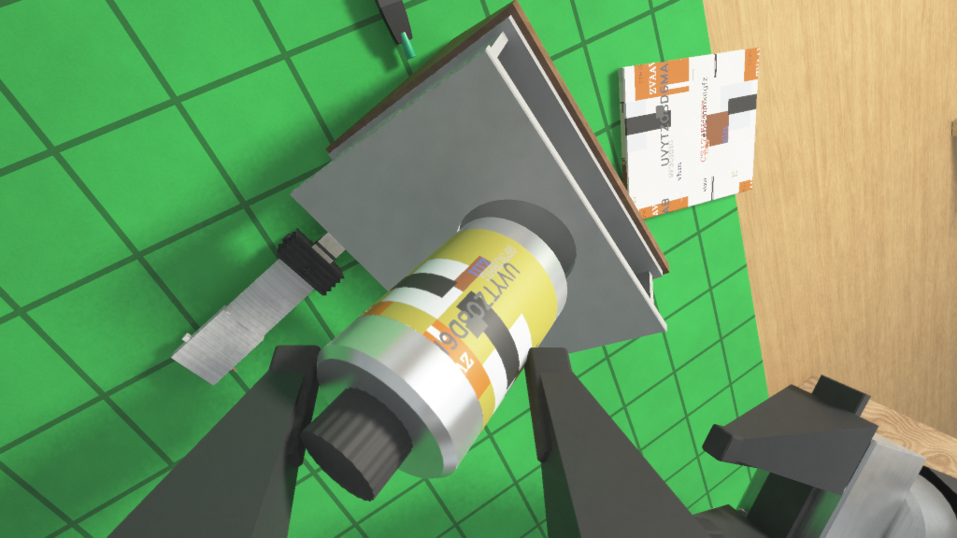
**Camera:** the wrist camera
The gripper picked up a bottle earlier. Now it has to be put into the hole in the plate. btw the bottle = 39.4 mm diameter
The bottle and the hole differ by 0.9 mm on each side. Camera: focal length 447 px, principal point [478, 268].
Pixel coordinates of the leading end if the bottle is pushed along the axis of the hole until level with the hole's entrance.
[518, 240]

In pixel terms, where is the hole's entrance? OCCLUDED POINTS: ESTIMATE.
[514, 250]

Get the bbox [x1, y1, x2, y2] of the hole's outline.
[456, 199, 575, 294]

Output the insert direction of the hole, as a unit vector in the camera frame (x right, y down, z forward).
[0.24, -0.66, 0.71]

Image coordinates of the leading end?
[509, 271]

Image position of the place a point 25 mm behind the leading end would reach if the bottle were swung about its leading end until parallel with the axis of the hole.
[492, 333]

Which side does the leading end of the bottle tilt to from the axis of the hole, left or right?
Right

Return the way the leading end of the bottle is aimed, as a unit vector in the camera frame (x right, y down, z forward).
[0.52, -0.53, 0.67]

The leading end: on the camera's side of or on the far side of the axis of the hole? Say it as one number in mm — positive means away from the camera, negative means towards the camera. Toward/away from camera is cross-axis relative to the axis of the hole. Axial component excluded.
-4.8

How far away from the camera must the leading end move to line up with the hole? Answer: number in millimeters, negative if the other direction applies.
4.8

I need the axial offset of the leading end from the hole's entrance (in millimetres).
15.4

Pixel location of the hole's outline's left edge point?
[456, 234]
